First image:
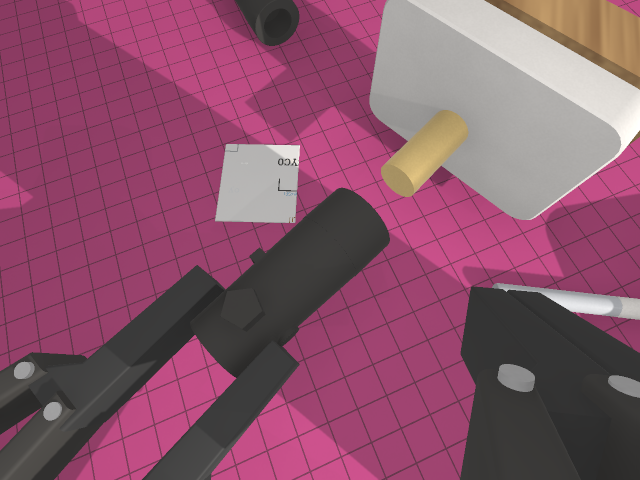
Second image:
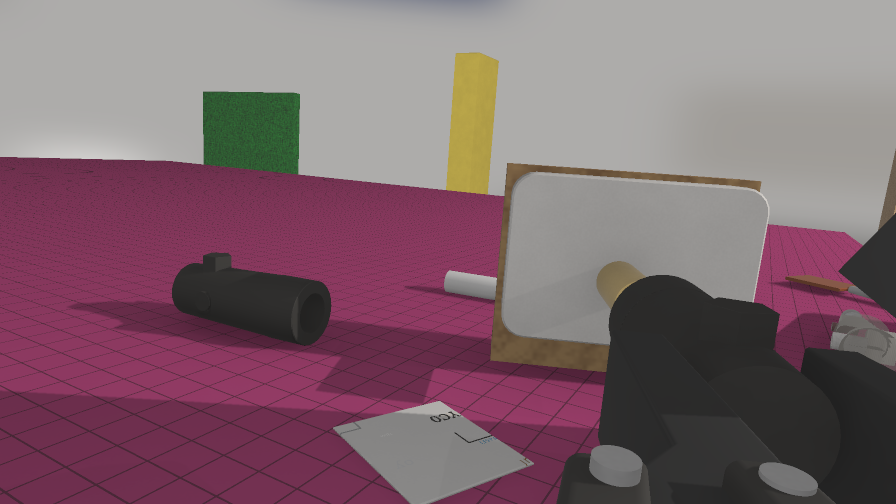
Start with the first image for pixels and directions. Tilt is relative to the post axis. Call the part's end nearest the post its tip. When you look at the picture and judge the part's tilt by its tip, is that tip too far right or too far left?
The tip is too far right.
